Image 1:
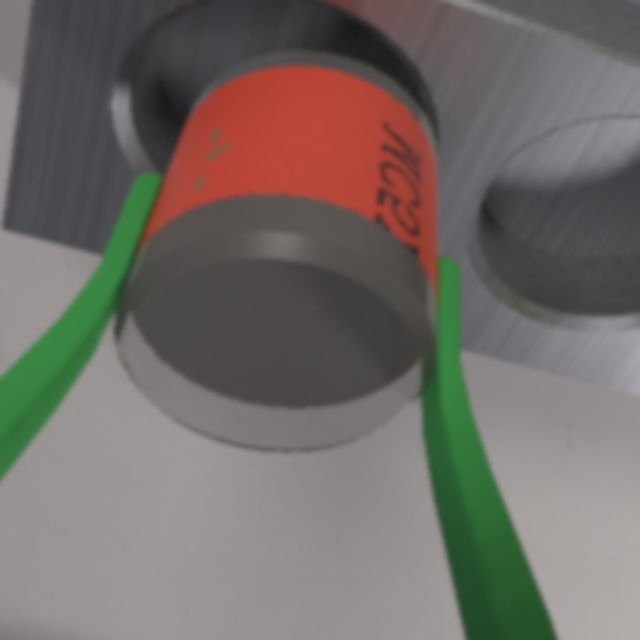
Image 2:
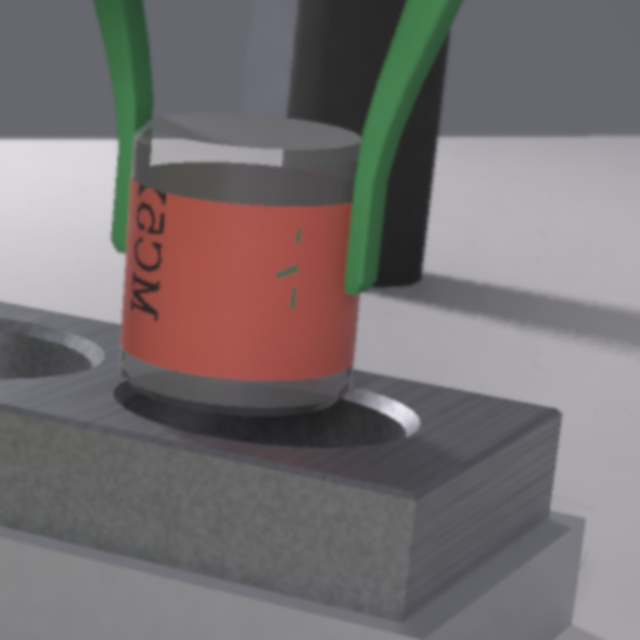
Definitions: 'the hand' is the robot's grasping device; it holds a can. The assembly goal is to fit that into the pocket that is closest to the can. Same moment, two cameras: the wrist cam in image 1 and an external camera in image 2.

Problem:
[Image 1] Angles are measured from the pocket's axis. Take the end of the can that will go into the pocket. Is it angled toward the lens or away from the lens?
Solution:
Away from the lens
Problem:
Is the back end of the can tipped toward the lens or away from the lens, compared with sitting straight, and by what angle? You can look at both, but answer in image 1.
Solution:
Toward the lens, 2°
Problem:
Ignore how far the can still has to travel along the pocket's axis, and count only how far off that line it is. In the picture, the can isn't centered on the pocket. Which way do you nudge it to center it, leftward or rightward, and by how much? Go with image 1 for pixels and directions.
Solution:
Leftward, 5.9 mm
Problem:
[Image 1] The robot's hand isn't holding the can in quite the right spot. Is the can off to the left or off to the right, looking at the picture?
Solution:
It's off to the right.
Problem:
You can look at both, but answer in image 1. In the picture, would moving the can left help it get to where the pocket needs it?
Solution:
Yes
